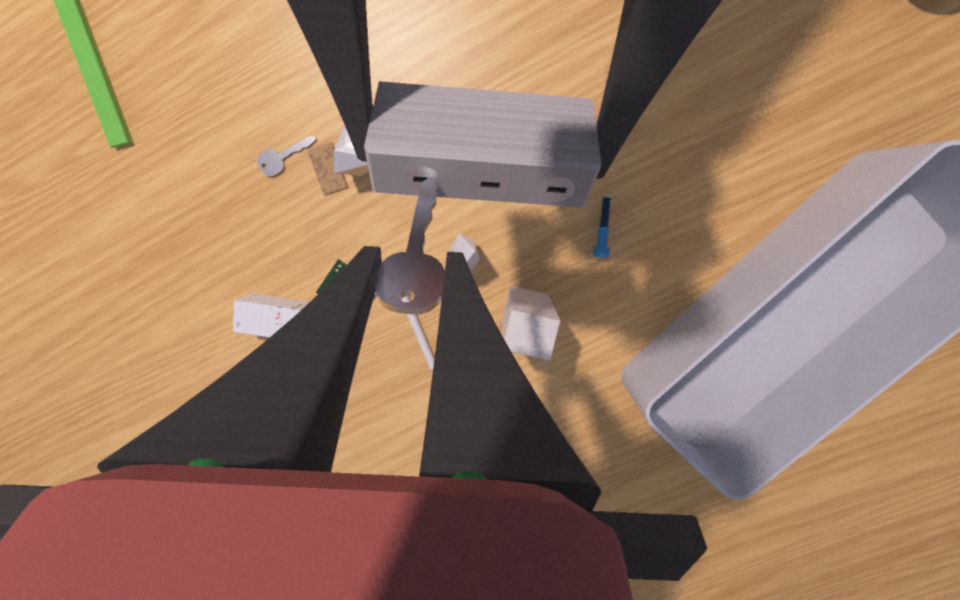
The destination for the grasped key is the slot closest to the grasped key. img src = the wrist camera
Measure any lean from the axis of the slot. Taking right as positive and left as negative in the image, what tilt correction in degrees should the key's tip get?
-4°
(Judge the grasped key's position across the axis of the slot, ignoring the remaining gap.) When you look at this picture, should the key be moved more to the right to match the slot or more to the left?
left
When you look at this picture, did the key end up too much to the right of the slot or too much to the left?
right
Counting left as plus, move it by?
3 mm
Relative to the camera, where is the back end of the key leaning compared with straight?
Toward the camera
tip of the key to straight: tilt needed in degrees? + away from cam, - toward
-2°
